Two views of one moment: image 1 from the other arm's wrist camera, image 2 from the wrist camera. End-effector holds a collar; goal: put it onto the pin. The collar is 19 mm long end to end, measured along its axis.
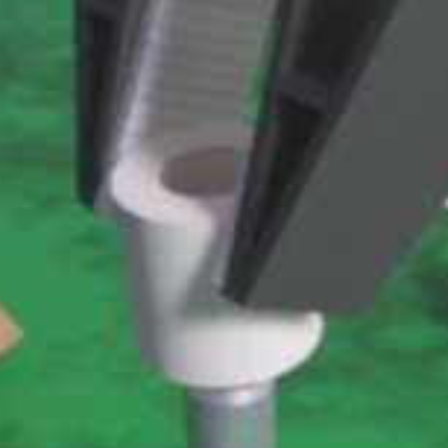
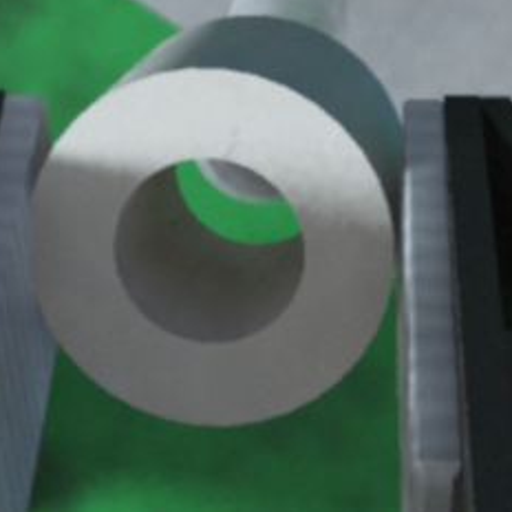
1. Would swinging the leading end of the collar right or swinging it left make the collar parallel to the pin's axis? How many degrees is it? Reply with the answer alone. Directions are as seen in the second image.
4° left
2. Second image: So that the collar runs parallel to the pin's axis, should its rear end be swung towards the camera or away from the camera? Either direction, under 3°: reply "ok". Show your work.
Leading end at (255, 167)
10 mm back along its center line: (233, 207)
If it were straight, that would be at (241, 227)
The difference has a component of 17.3 px towards the camera
At about 16.0 px/mm, that's 17.3 / 16.0 = 1.1 mm
Its rear end leans asin(1.1 / 10) = 6° that way, so its leading end points away from the camera
So: Away
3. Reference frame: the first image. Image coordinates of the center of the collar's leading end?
(226, 332)
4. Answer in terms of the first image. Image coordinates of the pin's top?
(228, 372)
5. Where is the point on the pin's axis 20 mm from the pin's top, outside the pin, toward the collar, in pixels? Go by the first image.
(225, 199)
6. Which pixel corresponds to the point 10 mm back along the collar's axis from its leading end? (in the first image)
(218, 251)
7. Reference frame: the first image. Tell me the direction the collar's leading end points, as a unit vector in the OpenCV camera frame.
[0.15, 0.80, 0.58]
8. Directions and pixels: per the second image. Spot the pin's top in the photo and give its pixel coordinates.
(261, 142)
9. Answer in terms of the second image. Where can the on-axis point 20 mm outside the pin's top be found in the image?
(233, 264)
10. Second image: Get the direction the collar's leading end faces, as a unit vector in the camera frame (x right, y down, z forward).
[0.08, -0.24, 0.97]
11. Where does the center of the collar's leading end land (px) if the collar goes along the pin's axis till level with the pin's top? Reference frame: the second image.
(261, 141)
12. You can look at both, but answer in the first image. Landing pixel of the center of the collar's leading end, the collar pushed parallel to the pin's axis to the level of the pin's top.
(227, 373)
